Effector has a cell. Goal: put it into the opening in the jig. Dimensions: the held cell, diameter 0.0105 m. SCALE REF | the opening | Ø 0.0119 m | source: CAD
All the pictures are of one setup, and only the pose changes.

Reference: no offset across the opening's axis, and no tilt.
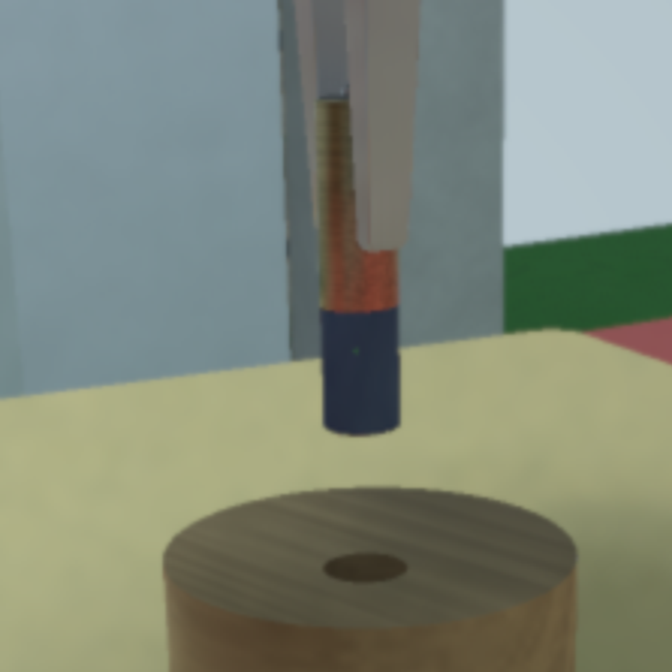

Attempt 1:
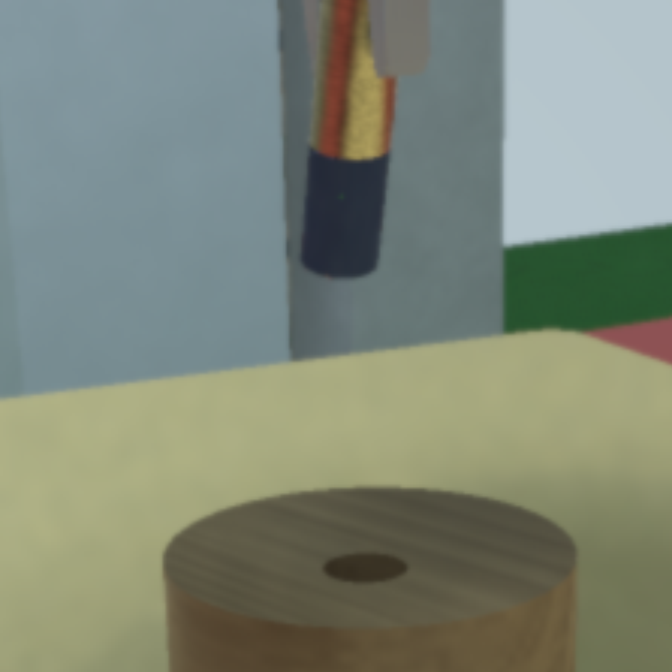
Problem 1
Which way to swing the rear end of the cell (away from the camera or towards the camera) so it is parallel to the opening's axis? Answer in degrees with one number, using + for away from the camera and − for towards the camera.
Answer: 16
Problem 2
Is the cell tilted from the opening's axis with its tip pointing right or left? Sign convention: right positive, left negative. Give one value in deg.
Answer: -6
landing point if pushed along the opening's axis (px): (346, 558)
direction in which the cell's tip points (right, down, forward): [-0.01, 0.83, 0.56]
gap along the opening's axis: 42.3 mm

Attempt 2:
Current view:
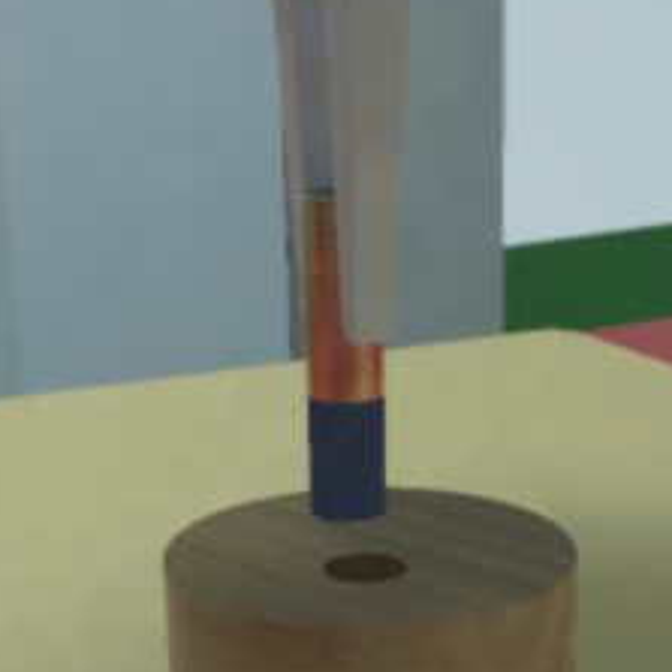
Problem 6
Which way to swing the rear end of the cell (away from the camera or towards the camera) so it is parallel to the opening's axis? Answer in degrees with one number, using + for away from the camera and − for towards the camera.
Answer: 0
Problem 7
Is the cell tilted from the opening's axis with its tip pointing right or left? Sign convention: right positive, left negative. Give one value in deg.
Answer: 0
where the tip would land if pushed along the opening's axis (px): (349, 570)
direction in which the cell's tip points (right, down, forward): [0.07, 0.95, 0.30]
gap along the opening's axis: 8.6 mm

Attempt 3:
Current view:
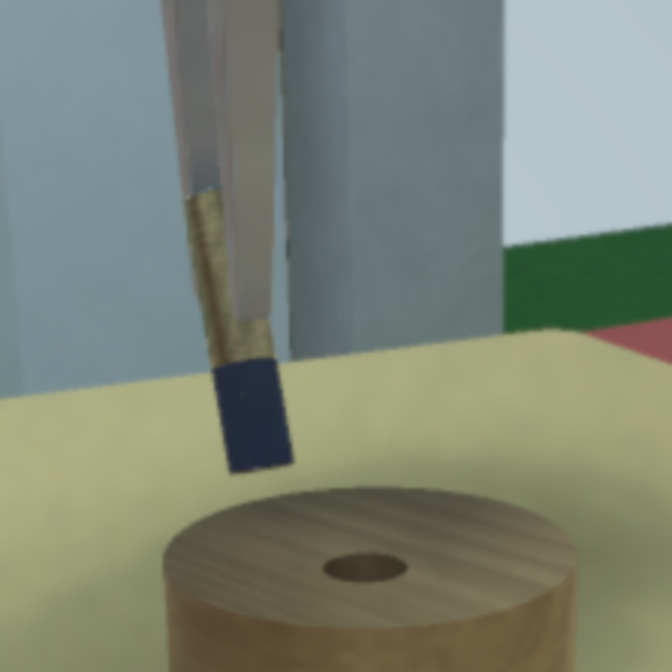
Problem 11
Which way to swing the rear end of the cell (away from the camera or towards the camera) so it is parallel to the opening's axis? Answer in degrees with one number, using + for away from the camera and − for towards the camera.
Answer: -19
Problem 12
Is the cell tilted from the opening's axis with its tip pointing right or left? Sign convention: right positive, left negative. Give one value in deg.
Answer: 8
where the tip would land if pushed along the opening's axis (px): (263, 507)
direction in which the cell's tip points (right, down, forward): [0.17, 0.99, -0.04]
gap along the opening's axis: 6.3 mm

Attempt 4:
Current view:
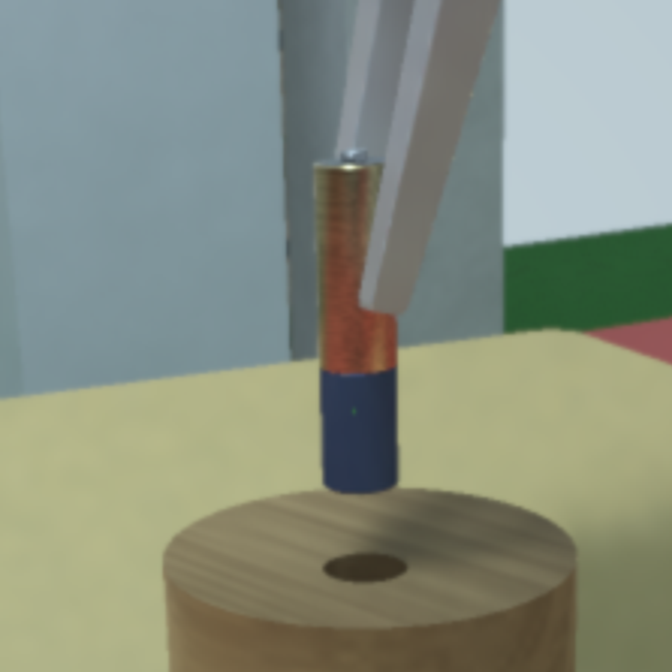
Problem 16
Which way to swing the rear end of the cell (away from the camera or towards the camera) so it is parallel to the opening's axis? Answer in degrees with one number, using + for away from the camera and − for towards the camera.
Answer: 0
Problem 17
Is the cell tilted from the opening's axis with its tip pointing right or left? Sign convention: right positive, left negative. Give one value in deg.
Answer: 0
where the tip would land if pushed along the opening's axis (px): (362, 567)
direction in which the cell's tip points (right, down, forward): [0.07, 0.95, 0.30]
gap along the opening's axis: 12.3 mm
